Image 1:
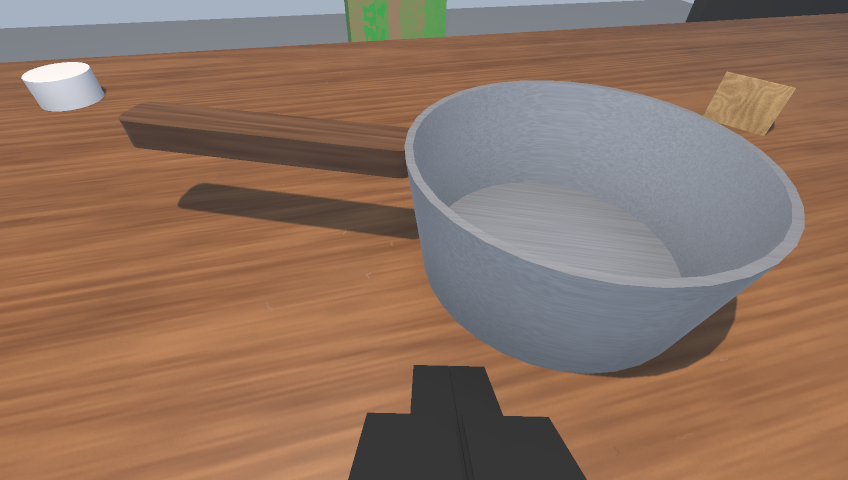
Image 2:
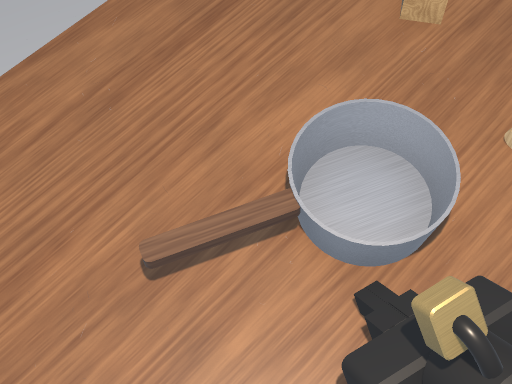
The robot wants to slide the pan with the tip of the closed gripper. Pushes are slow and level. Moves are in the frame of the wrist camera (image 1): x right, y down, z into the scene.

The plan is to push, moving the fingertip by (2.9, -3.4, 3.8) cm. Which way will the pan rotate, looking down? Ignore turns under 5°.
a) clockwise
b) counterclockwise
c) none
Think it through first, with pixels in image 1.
The push goes from (447, 394) to (507, 284).
In image 1, it goes mostly up.
The center of mass is at (542, 219). Projected to the push's height, it's at (537, 236).
The push's line passes through the center of mass.
Pushing up, through the center of mass, slides it with almost no turn.
Answer: c

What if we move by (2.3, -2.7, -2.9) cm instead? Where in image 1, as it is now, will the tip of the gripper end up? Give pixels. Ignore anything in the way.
(535, 338)

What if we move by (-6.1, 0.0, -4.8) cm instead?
(192, 477)
